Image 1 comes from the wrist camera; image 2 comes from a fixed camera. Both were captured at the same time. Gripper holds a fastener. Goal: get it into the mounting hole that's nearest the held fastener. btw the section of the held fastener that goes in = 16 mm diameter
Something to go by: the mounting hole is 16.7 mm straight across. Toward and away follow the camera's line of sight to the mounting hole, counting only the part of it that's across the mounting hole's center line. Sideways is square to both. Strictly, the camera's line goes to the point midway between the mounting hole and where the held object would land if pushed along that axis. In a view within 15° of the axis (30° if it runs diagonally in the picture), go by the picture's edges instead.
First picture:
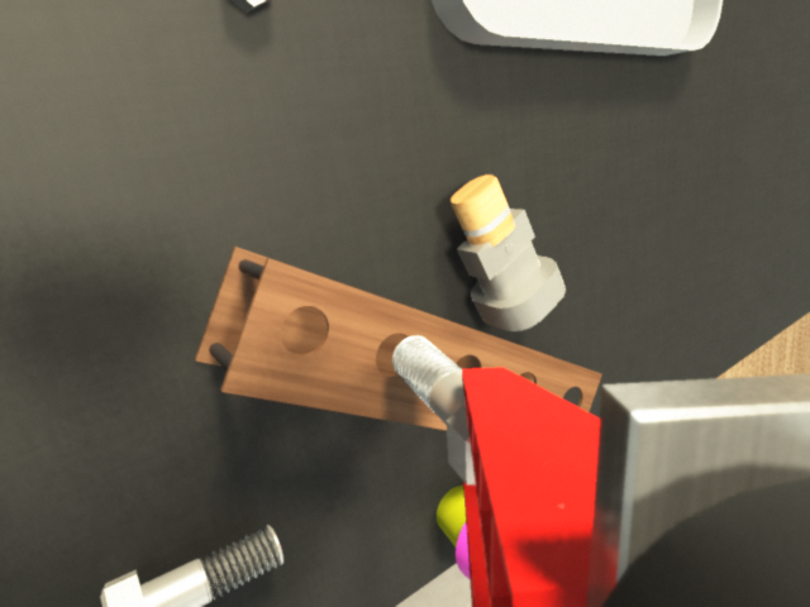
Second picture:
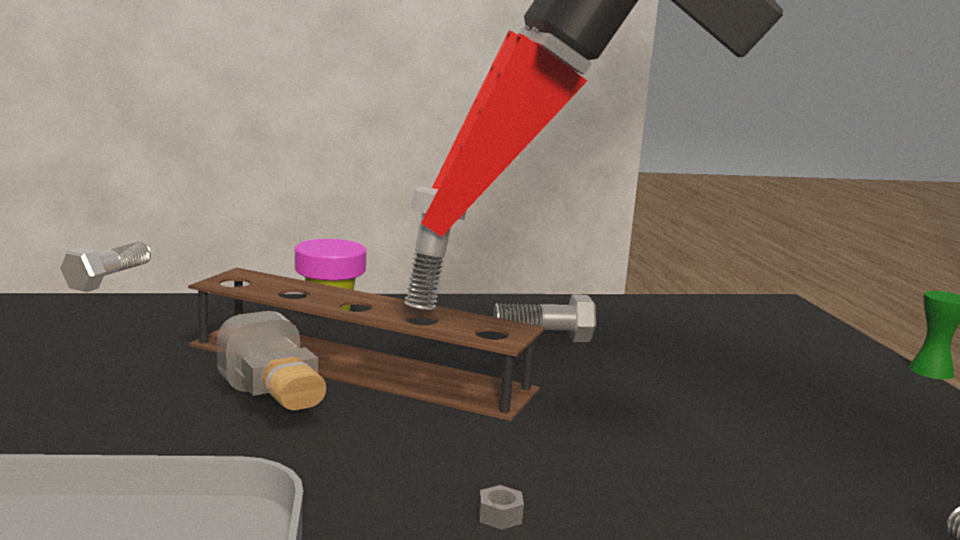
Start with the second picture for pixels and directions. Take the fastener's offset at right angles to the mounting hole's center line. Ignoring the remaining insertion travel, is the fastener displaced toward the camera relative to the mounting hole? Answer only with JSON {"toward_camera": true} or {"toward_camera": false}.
{"toward_camera": true}
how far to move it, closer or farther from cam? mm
farther, 2 mm
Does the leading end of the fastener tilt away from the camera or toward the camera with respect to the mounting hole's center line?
toward
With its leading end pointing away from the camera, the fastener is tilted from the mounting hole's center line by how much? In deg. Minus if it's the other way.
-8.1
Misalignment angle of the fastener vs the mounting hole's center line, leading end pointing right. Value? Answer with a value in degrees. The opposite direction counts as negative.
-8.0
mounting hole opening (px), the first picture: [395, 355]
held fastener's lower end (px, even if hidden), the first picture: [411, 355]
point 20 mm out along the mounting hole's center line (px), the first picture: [427, 371]
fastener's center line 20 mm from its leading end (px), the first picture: [438, 381]
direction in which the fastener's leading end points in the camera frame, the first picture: [-0.44, -0.35, 0.83]
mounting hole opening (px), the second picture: [422, 319]
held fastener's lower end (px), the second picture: [419, 306]
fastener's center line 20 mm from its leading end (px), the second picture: [427, 267]
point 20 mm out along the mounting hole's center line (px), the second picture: [424, 281]
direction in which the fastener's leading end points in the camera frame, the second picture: [-0.20, 0.97, 0.13]
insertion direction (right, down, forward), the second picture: [-0.07, 0.96, 0.28]
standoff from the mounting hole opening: 8 mm
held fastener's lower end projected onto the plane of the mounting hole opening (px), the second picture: [418, 320]
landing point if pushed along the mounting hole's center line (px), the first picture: [398, 349]
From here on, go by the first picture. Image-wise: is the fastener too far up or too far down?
Too far up
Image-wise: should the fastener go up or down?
Down
